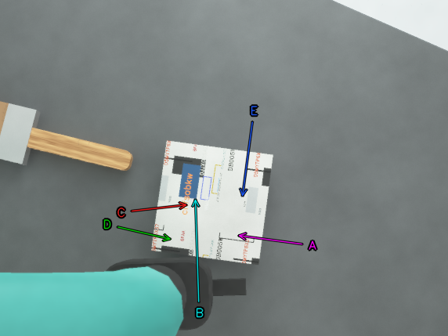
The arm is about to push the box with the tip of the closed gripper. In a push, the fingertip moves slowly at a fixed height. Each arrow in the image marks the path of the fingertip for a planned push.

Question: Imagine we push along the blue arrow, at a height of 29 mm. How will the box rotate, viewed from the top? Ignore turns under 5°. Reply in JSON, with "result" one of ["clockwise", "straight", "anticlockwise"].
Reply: {"result": "clockwise"}

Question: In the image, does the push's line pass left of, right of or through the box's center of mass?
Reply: Right of it

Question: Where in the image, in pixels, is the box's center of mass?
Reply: [213, 203]

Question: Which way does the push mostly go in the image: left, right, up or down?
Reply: down

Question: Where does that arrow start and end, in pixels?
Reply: From [252, 121] to [242, 195]
